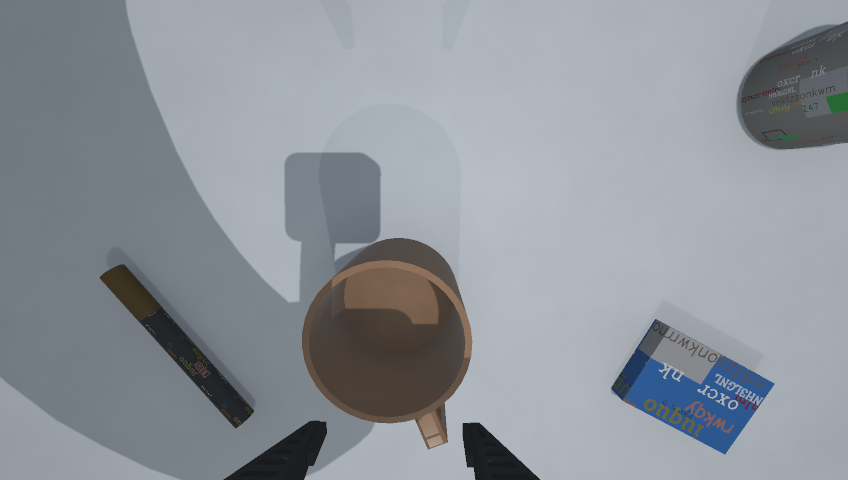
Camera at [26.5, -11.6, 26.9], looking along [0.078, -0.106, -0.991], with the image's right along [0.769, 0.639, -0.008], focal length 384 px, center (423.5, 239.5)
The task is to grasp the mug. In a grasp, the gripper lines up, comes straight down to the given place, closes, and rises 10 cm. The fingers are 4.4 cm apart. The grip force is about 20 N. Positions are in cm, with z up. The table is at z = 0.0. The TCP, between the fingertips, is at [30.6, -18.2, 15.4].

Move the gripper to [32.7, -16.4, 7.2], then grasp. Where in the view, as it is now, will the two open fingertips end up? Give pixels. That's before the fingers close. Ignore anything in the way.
[417, 334] and [499, 335]

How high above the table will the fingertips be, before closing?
7.2 cm

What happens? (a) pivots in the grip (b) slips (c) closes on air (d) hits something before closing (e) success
e

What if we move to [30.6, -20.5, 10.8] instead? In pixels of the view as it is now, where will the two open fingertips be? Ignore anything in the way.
[321, 401] and [419, 402]

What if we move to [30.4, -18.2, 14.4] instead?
[329, 407] and [455, 409]
